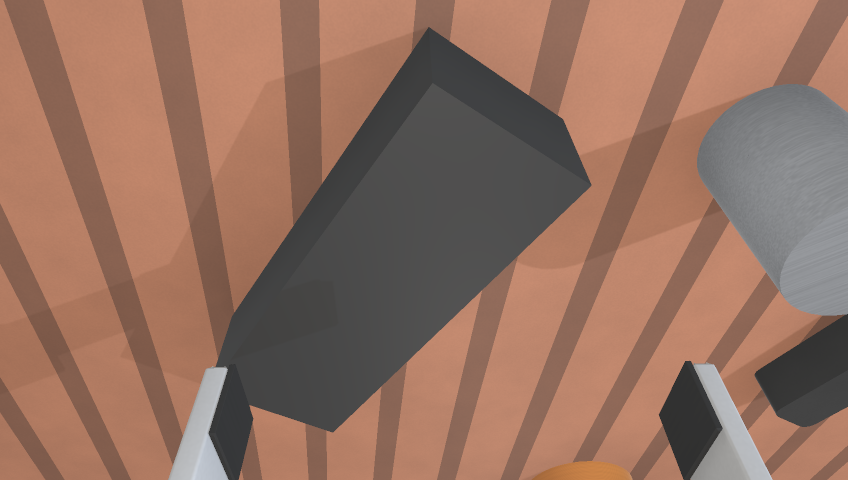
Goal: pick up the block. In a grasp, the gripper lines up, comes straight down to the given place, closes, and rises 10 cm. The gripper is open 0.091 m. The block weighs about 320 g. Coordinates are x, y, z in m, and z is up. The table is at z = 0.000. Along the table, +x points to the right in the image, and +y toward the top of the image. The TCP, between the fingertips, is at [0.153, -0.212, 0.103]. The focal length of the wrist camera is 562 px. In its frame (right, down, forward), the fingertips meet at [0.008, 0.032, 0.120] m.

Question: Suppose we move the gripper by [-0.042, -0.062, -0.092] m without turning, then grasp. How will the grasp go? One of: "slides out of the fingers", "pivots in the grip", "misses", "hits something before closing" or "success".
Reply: pivots in the grip

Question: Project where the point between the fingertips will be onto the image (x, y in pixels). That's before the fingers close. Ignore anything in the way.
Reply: [337, 290]

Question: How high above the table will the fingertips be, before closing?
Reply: 0.011 m

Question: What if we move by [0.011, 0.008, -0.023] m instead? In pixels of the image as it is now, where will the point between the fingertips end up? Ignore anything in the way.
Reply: [500, 284]

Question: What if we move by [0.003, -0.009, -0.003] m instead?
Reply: [471, 402]
